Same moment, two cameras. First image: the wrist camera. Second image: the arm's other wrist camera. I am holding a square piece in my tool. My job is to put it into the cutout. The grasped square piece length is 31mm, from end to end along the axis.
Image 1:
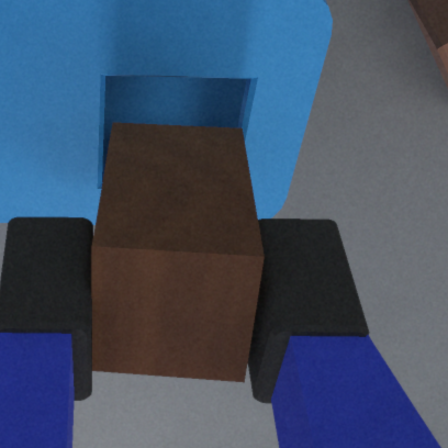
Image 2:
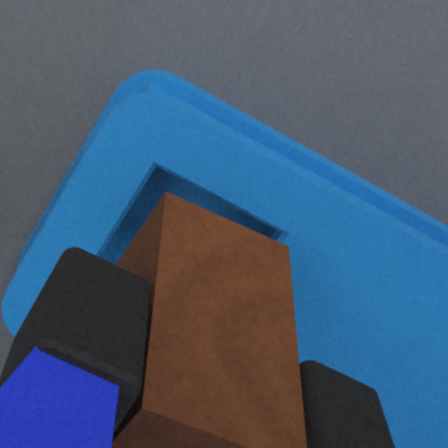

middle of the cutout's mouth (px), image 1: (172, 137)
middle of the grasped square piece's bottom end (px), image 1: (172, 181)
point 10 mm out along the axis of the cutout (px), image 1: (176, 181)
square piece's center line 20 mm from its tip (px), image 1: (172, 259)
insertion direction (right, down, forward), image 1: [0.02, -0.70, 0.71]
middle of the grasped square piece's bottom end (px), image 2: (194, 263)
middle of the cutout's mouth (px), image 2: (183, 257)
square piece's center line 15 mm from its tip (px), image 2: (189, 354)
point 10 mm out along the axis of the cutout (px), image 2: (182, 297)
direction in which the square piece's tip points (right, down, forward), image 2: [0.05, -0.54, 0.84]
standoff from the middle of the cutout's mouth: 6.3 mm
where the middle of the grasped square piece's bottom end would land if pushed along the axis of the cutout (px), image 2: (194, 240)
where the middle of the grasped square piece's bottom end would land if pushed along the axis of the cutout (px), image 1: (170, 153)

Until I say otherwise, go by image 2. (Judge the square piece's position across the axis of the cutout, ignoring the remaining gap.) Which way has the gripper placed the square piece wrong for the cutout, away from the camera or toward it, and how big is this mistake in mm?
Toward the camera, 2.9 mm.

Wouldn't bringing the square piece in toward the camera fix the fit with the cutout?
No

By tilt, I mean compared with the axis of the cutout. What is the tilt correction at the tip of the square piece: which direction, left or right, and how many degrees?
Left, 2.0°

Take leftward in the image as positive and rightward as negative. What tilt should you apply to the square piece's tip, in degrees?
2.0°

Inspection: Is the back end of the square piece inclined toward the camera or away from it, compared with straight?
The back end is inclined 13.4° away from the camera.

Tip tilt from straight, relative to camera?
13.4° toward the camera.

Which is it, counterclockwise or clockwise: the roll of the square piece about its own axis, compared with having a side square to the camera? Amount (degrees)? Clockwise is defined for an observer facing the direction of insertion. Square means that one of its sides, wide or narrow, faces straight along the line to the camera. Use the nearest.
26.5 deg clockwise

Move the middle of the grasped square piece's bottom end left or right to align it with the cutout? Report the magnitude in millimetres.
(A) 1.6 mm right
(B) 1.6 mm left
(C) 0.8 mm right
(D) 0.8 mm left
B

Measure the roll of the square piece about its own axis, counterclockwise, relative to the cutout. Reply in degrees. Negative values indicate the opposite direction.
1.2
